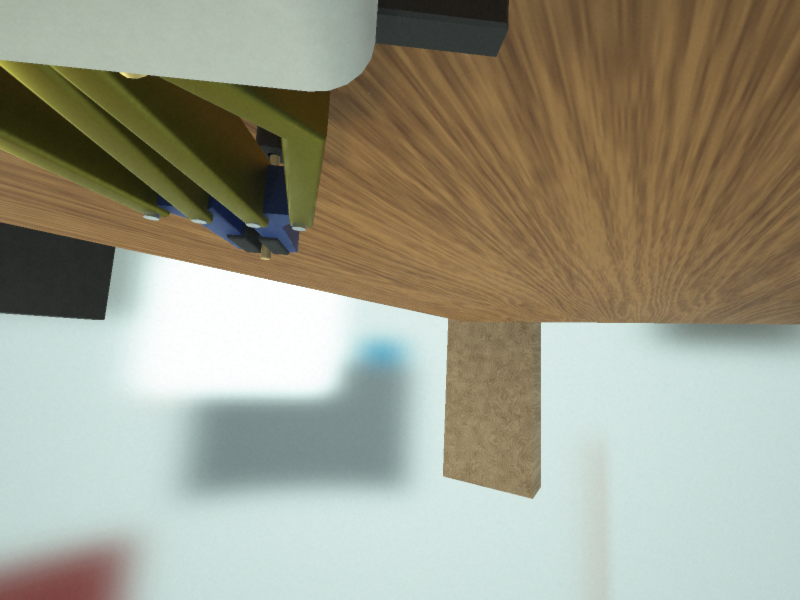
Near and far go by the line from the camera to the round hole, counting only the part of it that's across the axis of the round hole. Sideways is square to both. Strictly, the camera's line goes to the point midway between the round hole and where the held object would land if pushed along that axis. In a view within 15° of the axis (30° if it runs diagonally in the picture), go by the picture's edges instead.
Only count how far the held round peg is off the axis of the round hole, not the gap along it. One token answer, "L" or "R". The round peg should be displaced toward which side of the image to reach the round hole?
L

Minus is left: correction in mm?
-1.2 mm
